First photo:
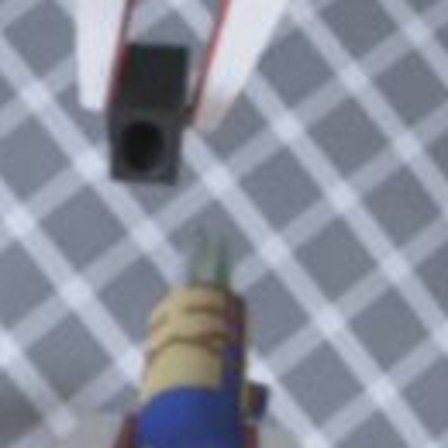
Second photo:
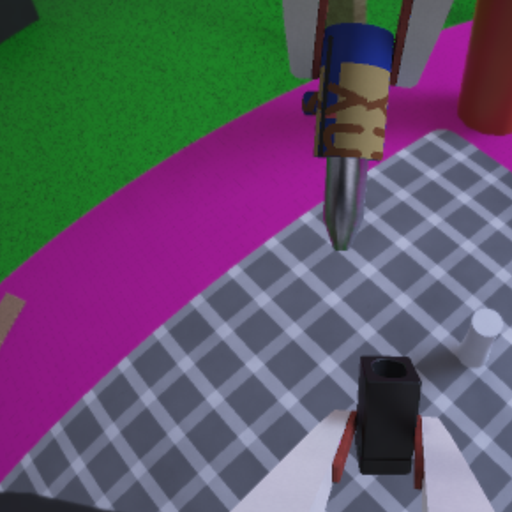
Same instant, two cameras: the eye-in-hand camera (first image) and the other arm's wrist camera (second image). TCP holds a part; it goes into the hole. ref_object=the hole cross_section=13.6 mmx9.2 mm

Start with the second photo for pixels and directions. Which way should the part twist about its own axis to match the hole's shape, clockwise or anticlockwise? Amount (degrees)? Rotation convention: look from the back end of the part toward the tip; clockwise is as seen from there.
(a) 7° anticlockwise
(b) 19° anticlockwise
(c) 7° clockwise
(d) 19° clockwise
b
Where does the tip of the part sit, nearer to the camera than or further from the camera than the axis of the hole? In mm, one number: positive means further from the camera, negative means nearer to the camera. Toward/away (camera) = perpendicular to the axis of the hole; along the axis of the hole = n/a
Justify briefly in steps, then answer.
The second photo: tip at [341, 249], hole at [389, 367]
The first photo: tip at [207, 234], hole at [142, 148]
Let g be the gap along the axis, d the offset away from the second photo's camera, and s the offset to the right in the second photo
s ≈ -14.7 mm
In the second photo it looks 27.7 mm out along the axis: 0.93 g + 0.37 d + 0.02 s = 27.7
In the first photo it looks 12.9 mm out along the axis: 0.58 g + 0.81 d + 0.04 s = 12.9
Solving: g = 32.8 mm, d = -6.9 mm
Final answer: -6.9
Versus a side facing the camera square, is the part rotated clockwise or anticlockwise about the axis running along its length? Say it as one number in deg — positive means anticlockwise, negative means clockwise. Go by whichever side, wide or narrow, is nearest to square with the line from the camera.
-16
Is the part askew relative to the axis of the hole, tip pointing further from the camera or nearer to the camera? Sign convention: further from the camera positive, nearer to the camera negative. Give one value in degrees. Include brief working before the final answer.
If it were straight, the part would be seen about 82° from end-on
It's seen about 82° from end-on
Its back end leans 82 - 82 = 0°
Final answer: 0
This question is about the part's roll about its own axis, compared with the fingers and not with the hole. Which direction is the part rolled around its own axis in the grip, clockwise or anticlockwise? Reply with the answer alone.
Clockwise
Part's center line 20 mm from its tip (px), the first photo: [200, 311]
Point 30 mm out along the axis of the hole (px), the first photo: [124, 240]
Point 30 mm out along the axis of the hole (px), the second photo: [399, 260]
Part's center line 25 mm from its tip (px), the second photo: [348, 146]
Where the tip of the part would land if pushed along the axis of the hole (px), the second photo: [334, 373]
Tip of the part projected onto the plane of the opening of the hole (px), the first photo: [217, 133]
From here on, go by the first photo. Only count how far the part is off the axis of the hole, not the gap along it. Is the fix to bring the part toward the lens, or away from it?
Away from the lens, 6.6 mm.
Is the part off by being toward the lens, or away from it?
Toward the lens, 6.6 mm.
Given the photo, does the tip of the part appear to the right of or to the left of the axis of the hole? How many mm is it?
14.8 mm right
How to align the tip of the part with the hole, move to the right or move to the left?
Left
